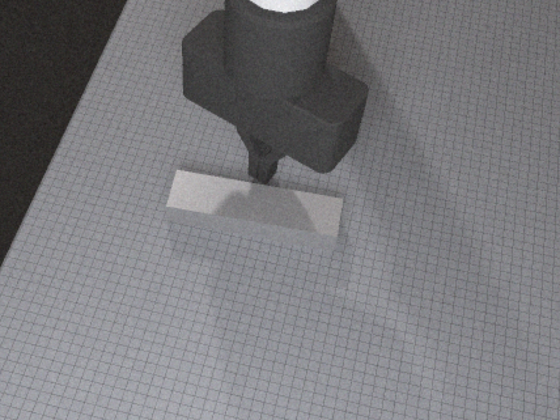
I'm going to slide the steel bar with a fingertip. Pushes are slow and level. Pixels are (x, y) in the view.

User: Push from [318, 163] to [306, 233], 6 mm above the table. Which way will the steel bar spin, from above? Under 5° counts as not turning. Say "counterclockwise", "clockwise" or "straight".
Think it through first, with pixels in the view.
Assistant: In the view, it goes mostly down.
The center of mass is at [254, 210].
The push's line passes right of the center of mass.
Pushing down, right of the center of mass, turns it clockwise.
Answer: clockwise
